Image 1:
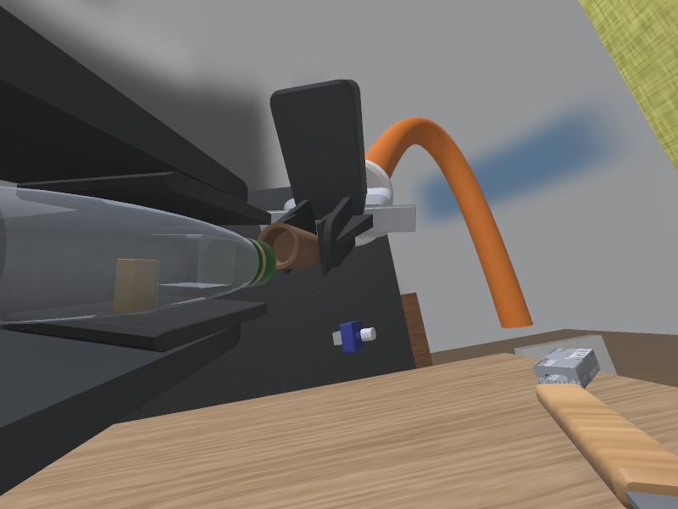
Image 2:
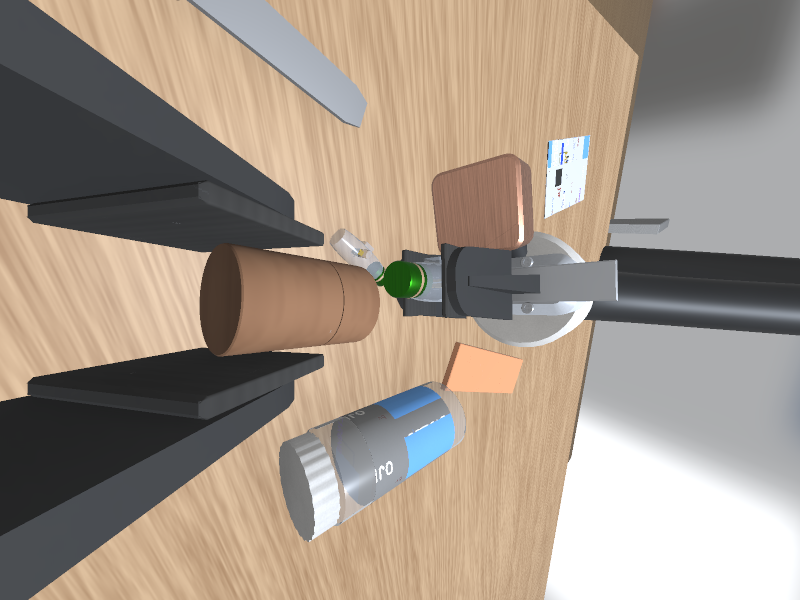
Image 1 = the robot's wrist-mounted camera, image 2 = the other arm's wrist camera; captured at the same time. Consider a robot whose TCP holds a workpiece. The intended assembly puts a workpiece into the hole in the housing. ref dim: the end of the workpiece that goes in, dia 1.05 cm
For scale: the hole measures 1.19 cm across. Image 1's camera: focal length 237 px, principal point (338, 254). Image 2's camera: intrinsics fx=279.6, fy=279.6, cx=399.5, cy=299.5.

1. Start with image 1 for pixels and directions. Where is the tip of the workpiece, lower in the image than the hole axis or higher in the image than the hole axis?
Lower
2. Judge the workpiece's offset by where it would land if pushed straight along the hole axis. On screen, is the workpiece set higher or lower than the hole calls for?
lower
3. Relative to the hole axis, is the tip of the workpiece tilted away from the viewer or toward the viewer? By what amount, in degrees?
Away, 2.5 deg
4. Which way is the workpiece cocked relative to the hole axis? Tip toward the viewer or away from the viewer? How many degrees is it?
Away, 2.5 deg
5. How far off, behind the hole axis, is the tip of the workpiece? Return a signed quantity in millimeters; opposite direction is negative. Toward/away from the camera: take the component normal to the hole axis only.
-8
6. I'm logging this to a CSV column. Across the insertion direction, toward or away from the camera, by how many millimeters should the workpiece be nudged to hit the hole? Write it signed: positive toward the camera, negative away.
-8
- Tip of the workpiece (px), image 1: (256, 263)
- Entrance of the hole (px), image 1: (277, 245)
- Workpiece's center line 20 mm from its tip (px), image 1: (180, 260)
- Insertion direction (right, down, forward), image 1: [0.27, 0.05, 0.96]
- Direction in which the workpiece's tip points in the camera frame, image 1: [0.23, 0.05, 0.97]
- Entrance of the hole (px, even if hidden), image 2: (352, 303)
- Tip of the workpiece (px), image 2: (396, 279)
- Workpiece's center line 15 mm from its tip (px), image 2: (426, 281)
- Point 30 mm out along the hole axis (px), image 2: (431, 306)
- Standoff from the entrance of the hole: 21 mm
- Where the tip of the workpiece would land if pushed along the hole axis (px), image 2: (334, 270)
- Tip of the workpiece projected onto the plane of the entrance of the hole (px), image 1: (297, 264)
